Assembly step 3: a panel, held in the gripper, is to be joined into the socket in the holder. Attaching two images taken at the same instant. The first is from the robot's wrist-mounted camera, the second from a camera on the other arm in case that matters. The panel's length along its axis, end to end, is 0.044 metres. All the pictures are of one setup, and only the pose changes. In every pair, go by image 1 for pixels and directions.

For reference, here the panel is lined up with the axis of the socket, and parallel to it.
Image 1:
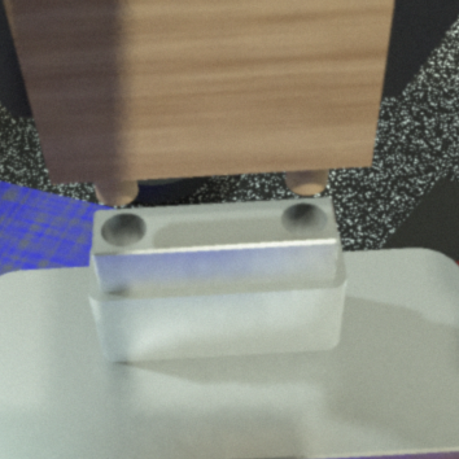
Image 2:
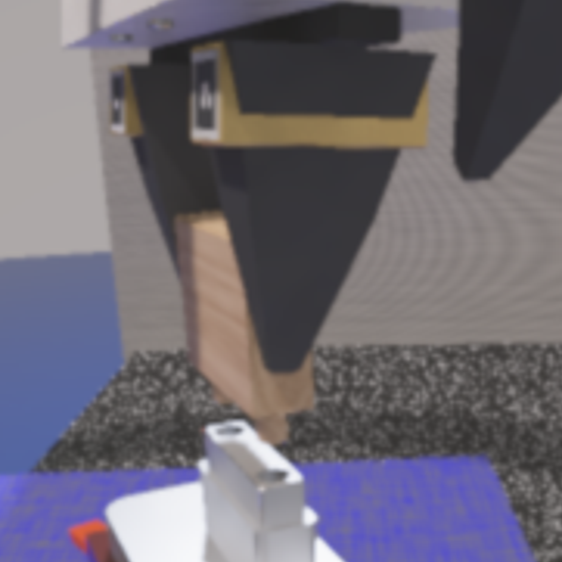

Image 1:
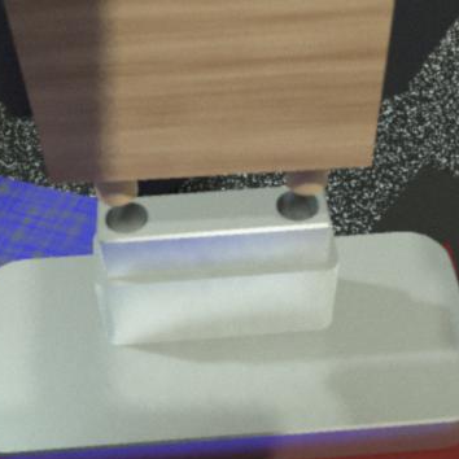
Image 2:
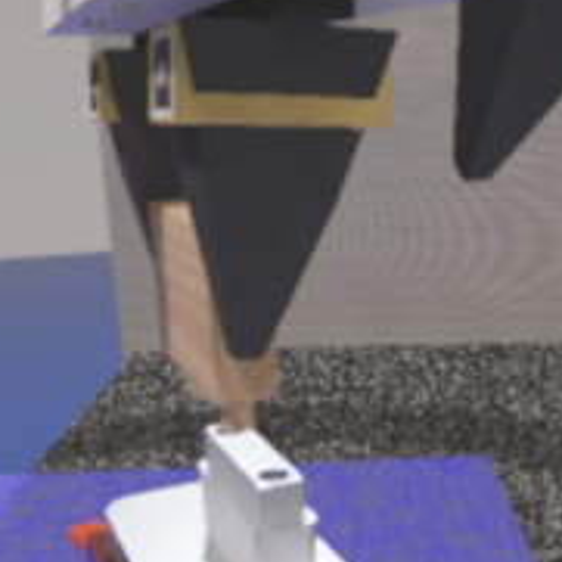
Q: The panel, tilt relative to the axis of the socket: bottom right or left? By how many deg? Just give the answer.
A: 0.2° right
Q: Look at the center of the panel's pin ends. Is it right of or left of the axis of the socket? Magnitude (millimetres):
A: 0 mm
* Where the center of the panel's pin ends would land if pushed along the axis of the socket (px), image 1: [214, 240]

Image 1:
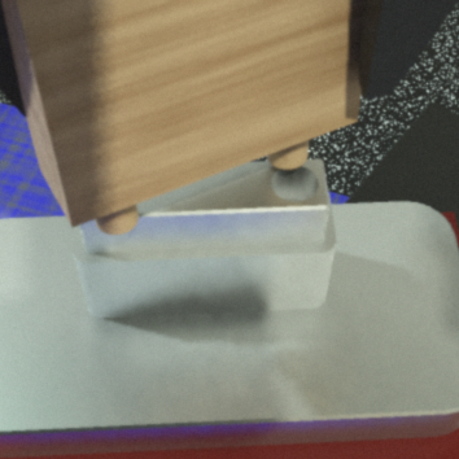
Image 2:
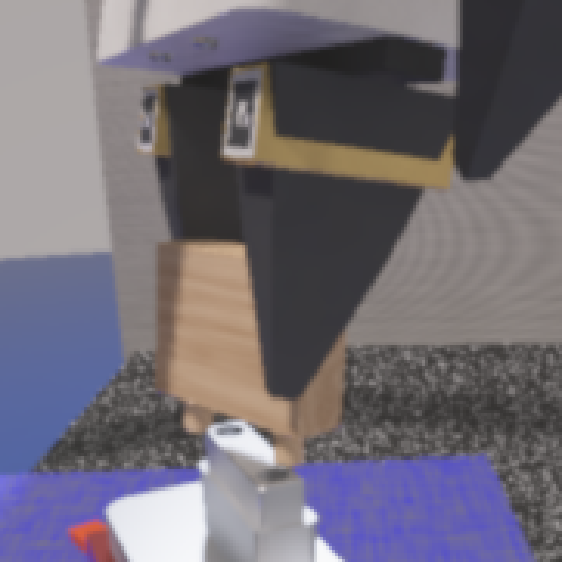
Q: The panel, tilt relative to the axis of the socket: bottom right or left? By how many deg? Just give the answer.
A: 1.3° right
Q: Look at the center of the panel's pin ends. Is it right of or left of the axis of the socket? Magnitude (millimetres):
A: 0 mm
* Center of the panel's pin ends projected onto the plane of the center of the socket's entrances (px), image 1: [205, 197]

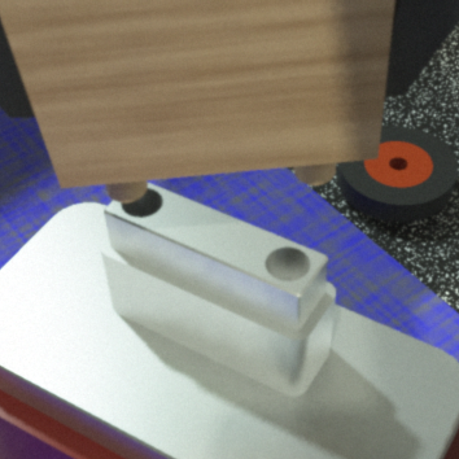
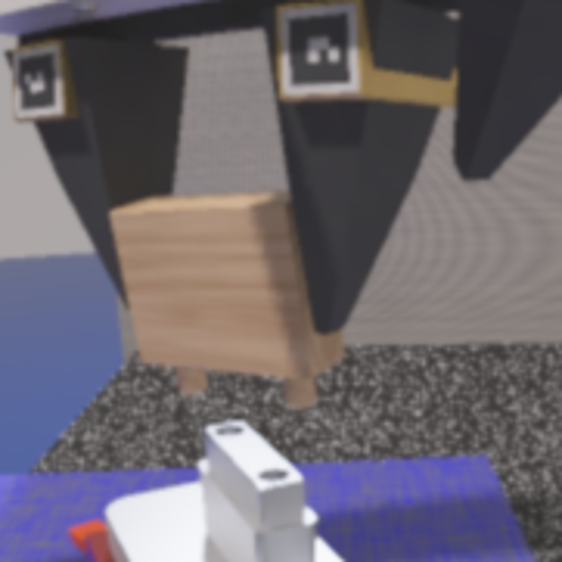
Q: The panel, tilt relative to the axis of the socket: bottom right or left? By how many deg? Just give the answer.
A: 2.9° right
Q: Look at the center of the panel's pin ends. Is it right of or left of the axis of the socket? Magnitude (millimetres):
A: 2 mm right
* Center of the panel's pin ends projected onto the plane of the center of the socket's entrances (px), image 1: [223, 243]

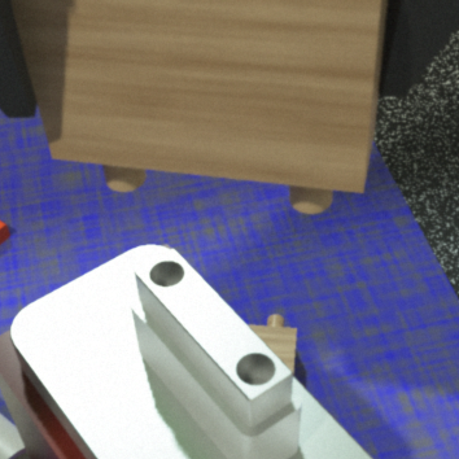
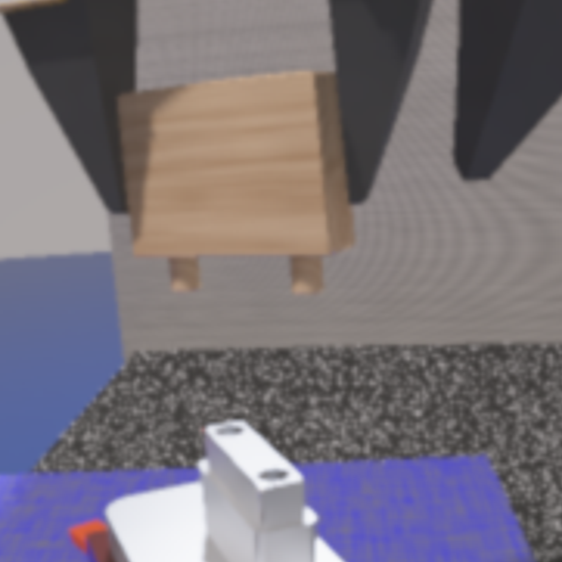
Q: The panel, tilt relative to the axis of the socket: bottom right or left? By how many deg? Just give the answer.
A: 1.3° right
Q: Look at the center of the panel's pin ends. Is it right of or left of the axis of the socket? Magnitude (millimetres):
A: 3 mm right
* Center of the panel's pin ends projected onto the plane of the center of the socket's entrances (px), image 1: [224, 337]
